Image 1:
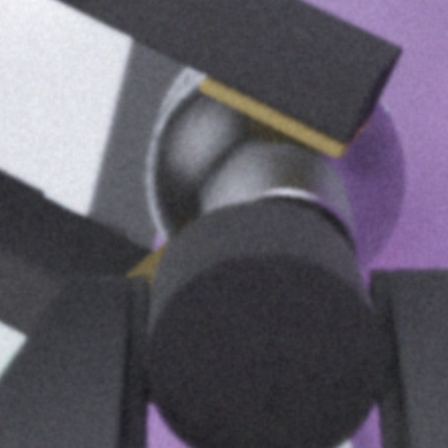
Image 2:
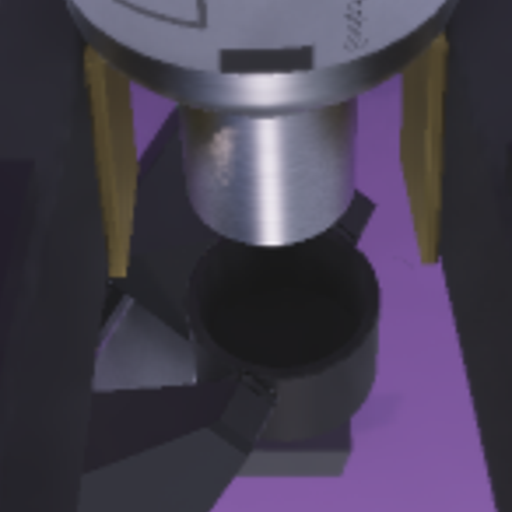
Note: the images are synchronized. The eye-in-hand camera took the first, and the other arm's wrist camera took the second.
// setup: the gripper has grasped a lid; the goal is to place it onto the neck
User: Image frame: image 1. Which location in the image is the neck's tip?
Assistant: [282, 263]
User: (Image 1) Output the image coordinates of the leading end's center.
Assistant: [257, 300]
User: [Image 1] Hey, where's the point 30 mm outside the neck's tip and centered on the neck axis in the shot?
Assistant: [292, 389]
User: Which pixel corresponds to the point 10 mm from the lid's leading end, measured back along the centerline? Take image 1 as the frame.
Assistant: [262, 343]
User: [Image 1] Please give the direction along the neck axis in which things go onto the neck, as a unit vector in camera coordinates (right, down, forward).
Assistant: [0.02, -0.31, 0.95]
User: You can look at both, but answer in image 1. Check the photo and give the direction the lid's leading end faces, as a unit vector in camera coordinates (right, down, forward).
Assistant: [-0.02, -0.31, 0.95]
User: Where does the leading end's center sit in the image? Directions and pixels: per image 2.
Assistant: [282, 295]
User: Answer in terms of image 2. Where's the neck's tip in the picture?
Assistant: [270, 181]
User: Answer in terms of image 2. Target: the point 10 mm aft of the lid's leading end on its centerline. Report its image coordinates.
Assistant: [285, 342]
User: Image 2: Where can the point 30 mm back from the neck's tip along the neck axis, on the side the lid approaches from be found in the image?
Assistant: [277, 342]
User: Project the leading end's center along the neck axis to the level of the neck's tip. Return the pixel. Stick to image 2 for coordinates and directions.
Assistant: [279, 208]
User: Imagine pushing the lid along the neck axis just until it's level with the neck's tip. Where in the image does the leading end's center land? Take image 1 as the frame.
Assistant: [255, 245]
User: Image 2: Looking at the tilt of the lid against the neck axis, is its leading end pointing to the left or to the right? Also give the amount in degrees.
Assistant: 1° left
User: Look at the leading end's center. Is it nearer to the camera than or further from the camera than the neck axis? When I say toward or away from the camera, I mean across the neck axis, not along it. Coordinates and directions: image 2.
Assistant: nearer
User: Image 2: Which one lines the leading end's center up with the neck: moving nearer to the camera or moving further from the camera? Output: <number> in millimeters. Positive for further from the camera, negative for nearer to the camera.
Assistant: 3.5
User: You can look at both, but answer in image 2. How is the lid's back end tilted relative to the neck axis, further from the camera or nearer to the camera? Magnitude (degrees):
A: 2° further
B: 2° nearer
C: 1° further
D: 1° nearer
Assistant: A
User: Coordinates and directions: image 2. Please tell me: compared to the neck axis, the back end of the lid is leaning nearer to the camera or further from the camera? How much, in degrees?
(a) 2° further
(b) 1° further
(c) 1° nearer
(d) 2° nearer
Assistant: a
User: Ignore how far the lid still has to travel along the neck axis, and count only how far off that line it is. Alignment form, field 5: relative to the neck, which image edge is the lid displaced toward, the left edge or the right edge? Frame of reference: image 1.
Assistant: Left edge
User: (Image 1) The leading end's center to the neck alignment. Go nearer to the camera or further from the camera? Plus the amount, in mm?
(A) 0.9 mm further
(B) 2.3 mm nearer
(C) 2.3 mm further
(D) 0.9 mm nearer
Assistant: C
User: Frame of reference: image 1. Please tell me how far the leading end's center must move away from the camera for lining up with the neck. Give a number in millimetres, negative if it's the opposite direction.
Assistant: 2.3
